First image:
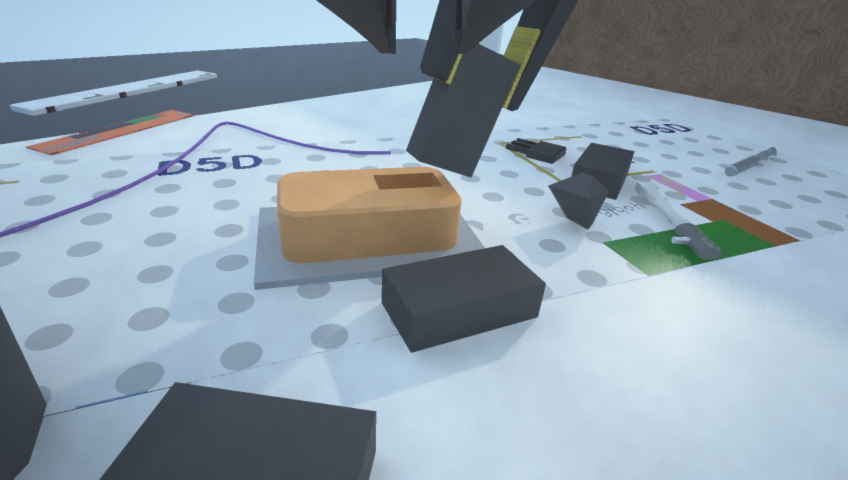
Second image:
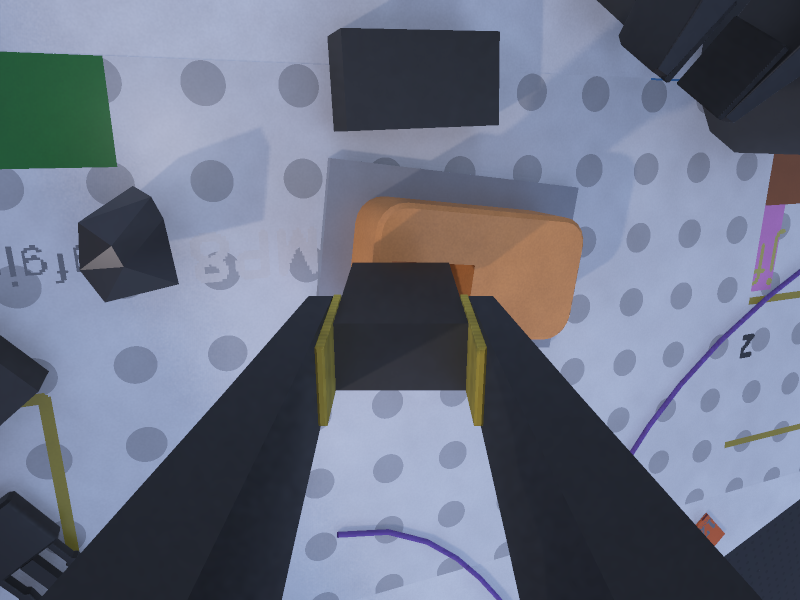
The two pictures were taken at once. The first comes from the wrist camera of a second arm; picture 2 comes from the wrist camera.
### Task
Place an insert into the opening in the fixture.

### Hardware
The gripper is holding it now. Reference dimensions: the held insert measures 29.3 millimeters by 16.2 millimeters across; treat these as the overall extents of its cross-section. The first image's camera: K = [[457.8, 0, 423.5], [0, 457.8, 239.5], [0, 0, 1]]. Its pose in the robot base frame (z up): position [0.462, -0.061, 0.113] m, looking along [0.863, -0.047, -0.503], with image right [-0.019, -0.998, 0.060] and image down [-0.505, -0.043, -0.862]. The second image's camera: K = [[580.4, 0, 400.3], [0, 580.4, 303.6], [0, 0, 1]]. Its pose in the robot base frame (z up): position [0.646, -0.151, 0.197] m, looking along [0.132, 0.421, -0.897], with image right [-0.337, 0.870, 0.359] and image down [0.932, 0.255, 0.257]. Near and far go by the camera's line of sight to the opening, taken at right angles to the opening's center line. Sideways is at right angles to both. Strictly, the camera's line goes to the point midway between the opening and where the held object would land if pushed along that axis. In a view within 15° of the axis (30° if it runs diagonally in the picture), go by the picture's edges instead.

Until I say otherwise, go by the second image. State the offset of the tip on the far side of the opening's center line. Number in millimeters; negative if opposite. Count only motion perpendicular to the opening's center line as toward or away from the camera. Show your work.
The second image: tip at [400, 287], opening at [431, 288]
The first image: tip at [438, 164], opening at [407, 180]
Let g be the gap along the axis, d the offset away from the second image's camera, and s the offset downward in the second image
s ≈ 5.0 mm
In the second image it looks -8.3 mm out along the axis: 0.47 g + 0.88 d - 0.02 s = -8.3
In the first image it looks 8.3 mm out along the axis: 0.92 g + 0.08 d + 0.38 s = 8.3
Solving: g = 8.1 mm, d = -13.7 mm
Answer: -13.7

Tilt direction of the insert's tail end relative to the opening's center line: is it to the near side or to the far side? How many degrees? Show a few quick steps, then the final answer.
Tip at [400, 287]
50 mm back along its center line: [400, 351]
If it were straight, that would be at [478, 337]
The difference has a component of 51.6 px to the near side
At about 3.74 px/mm, that's 51.6 / 3.74 = 13.8 mm
Its tail end leans asin(13.8 / 50) = 16° that way, so its tip points to the far side
Answer: near side, 16°

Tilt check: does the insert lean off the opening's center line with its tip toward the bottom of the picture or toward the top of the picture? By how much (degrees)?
up, 13°

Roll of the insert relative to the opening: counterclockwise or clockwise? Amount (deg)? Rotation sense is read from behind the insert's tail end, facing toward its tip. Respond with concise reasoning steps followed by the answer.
Across its tip, its midline runs from [353, 287] to [448, 287]
Matched to the opening, that would run from [353, 281] to [447, 293]
So it's rolled about 8° counterclockwise
Answer: counterclockwise, 8°
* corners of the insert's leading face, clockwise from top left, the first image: [405, 150], [456, 166], [471, 177], [418, 161]
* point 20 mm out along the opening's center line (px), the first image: [409, 139]
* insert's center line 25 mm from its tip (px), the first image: [459, 113]
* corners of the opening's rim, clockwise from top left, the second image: [392, 260], [474, 265], [467, 313], [386, 312]
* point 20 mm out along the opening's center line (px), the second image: [458, 303]
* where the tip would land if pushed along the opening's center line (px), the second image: [391, 281]
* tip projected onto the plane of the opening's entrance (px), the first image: [437, 180]

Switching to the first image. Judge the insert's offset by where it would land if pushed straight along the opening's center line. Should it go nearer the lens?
Yes

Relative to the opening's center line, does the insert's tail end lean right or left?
right

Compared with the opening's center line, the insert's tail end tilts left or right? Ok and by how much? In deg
right, 18°
